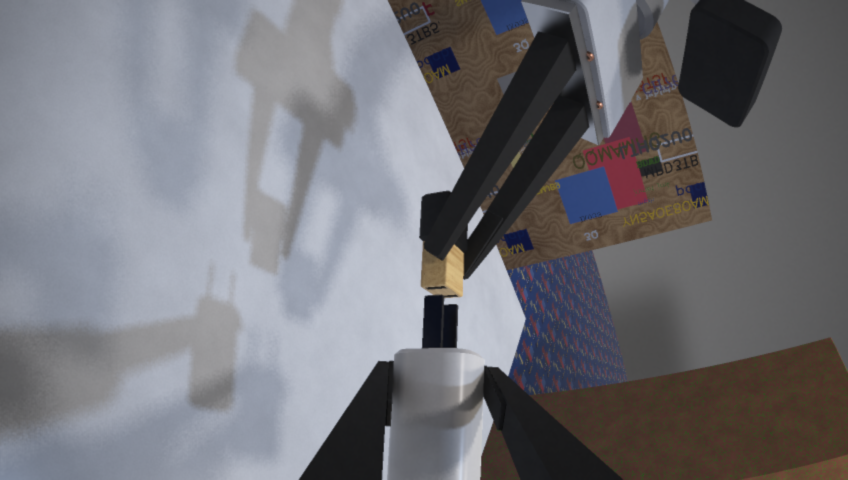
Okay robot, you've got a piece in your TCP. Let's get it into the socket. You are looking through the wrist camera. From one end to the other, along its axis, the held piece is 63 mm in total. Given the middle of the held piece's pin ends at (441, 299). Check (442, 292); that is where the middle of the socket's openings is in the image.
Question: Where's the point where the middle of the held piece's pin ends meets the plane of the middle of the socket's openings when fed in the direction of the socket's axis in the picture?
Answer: (443, 270)

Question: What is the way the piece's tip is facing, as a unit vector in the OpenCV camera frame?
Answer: [0.05, -0.94, 0.34]

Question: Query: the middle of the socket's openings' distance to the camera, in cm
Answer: 18.3 cm

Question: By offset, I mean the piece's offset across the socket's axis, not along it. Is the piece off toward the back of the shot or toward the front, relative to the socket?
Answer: Toward the front

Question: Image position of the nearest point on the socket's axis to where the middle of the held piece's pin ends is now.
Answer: (441, 317)

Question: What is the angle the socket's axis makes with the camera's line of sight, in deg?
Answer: 75

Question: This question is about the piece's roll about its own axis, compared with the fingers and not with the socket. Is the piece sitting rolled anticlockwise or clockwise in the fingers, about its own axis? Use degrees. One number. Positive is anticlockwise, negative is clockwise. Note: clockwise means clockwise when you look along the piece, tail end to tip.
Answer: 29

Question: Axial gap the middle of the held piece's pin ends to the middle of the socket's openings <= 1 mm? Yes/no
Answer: No

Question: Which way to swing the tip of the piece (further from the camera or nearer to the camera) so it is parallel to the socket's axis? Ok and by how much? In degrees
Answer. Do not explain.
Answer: 0°

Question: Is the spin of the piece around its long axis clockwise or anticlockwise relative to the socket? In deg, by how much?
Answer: 0°

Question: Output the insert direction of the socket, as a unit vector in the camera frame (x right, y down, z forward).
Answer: [0.05, -0.94, 0.34]

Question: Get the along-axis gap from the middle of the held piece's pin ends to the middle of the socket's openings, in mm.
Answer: 10.2

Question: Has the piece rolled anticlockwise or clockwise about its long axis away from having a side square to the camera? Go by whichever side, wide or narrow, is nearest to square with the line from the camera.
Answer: Anticlockwise
